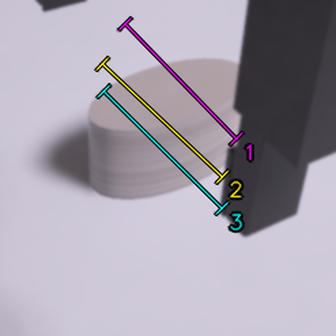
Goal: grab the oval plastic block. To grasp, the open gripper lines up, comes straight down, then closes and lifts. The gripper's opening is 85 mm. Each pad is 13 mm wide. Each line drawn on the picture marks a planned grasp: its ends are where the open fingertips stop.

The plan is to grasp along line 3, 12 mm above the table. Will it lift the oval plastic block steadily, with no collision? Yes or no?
Yes
